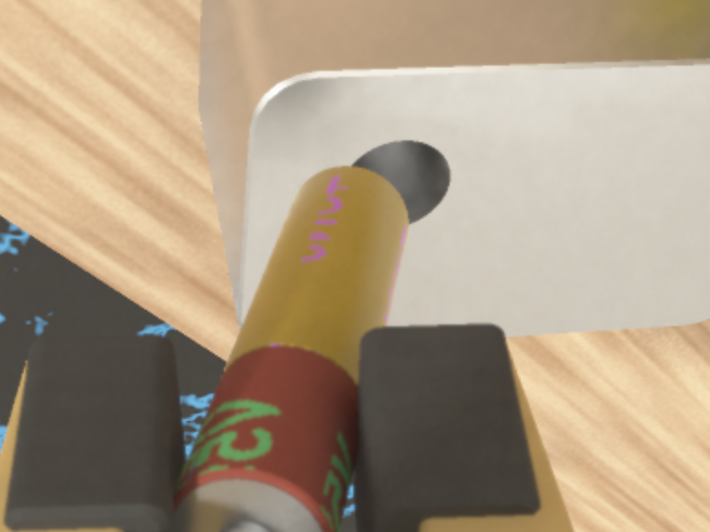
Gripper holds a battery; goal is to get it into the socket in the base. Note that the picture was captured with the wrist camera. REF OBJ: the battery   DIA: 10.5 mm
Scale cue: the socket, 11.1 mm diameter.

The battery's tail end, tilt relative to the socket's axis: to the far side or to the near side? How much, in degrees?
21° to the near side
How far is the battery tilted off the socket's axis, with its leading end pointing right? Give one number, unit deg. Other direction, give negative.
14
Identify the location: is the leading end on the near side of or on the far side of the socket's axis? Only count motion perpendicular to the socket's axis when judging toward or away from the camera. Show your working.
Leading end at (349, 220), socket at (395, 186)
Gap along the axis ≈ 11.3 mm
Pushed straight in, it lands at (326, 139)
Its miss has a component of 65.8 px to the near side
Scale that way ≈ 8.01 px/mm
Offset = 65.8 / 8.01 = 8.2 mm
So: Near side
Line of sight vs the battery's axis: 27°
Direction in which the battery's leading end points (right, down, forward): [0.19, -0.58, 0.80]
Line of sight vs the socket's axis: 42°
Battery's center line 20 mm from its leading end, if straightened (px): (397, 390)
